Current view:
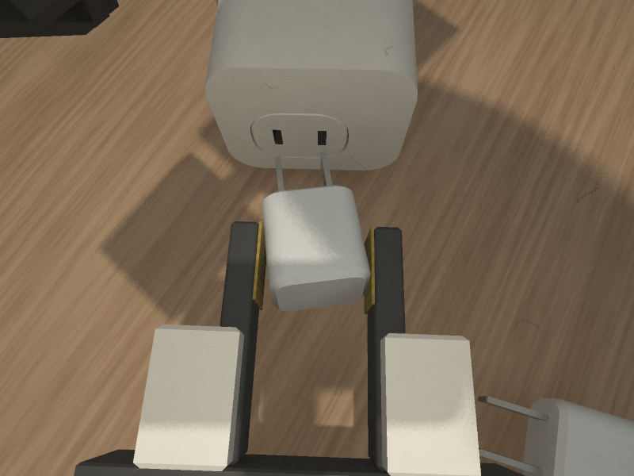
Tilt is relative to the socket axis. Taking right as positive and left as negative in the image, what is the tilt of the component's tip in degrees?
-9°

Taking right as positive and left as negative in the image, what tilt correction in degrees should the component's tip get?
9°

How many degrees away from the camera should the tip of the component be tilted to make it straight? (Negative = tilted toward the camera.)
-12°

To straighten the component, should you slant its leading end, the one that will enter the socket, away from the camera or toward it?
toward
